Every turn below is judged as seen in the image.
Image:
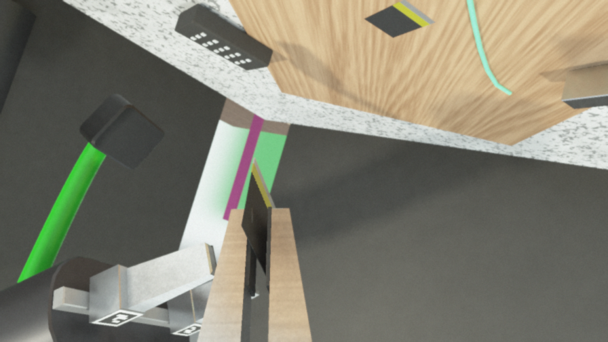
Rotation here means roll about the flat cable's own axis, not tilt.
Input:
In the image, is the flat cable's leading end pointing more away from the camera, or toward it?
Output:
away
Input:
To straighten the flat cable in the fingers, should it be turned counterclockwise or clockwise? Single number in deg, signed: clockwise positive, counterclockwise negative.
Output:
15
